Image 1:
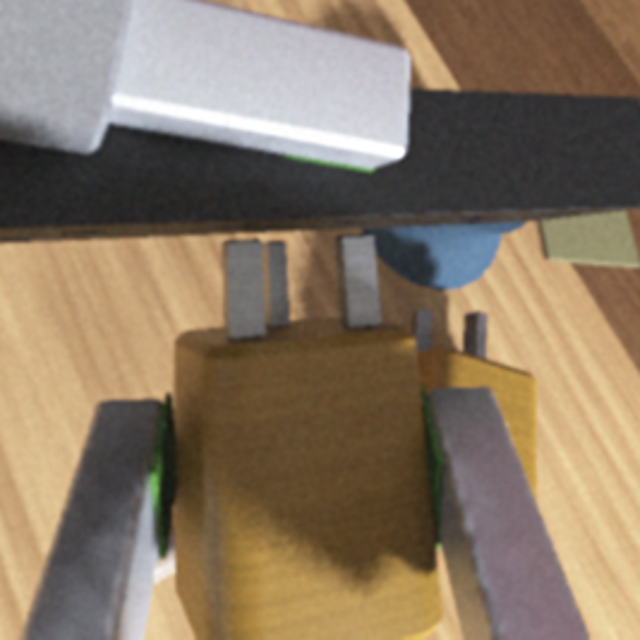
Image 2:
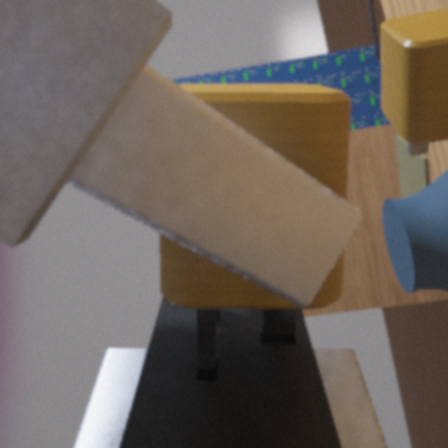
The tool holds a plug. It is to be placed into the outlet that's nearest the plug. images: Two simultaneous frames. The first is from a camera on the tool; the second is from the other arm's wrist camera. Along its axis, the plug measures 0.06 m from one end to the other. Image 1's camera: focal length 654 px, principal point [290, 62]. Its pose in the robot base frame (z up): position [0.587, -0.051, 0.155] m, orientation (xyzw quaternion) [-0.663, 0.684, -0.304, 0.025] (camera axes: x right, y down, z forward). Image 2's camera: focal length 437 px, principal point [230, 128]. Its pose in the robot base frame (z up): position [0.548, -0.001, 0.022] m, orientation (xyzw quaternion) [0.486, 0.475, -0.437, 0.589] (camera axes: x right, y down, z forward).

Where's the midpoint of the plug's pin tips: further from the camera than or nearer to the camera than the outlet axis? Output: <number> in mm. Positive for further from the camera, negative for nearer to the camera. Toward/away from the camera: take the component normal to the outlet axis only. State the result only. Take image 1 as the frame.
0.0

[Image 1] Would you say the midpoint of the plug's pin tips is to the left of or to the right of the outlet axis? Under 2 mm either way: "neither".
neither

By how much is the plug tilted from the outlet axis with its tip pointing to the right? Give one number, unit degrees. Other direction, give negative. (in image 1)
0
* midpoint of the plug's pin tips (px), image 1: [282, 239]
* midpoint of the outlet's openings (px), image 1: [282, 228]
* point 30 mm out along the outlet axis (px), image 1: [290, 395]
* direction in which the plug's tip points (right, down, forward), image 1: [-0.06, -0.96, 0.29]
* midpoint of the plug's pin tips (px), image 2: [247, 330]
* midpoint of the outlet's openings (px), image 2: [247, 338]
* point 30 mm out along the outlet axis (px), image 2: [248, 223]
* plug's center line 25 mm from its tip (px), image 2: [248, 234]
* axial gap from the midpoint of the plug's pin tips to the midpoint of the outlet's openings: 2.2 mm
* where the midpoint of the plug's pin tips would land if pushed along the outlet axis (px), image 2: [247, 339]
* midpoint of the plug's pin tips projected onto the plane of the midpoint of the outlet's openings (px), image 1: [281, 228]

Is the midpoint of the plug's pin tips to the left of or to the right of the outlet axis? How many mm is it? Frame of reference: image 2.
0.0 mm
